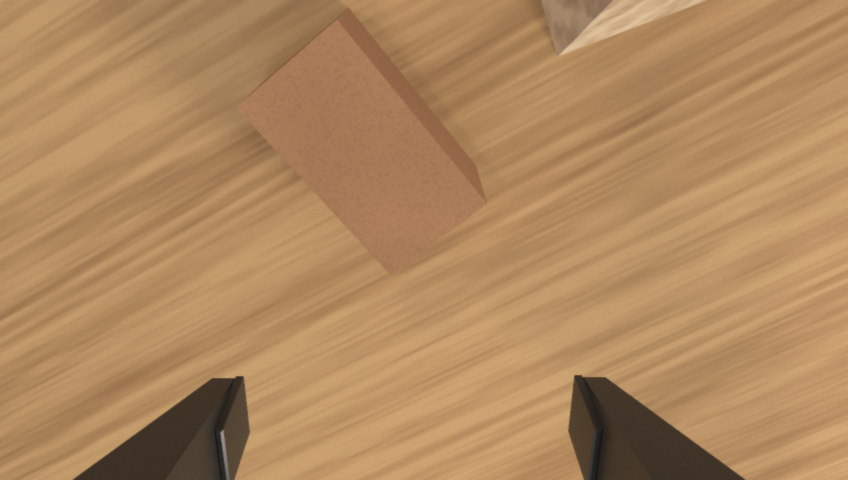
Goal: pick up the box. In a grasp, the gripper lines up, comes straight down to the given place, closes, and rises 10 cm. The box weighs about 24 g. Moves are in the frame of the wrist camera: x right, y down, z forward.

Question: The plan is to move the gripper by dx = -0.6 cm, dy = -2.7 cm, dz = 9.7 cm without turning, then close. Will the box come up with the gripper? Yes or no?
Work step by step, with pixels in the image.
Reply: Open fingertips: (305, 253) and (491, 253)
Their height above the table: 2.5 cm
Way in: clear.
The fingers overlap it by 1.4 cm from their tips.
They meet a corner or a slope.
That's too steep for friction to hold.
Answer: No

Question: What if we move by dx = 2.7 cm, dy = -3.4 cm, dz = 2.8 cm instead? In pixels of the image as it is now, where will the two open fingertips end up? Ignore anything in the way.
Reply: (397, 225) and (662, 225)

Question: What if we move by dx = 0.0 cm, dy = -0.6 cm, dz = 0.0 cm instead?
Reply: (247, 373) and (570, 373)

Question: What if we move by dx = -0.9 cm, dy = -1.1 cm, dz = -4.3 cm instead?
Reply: (90, 395) and (572, 394)

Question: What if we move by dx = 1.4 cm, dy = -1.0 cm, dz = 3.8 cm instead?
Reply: (346, 327) and (596, 327)
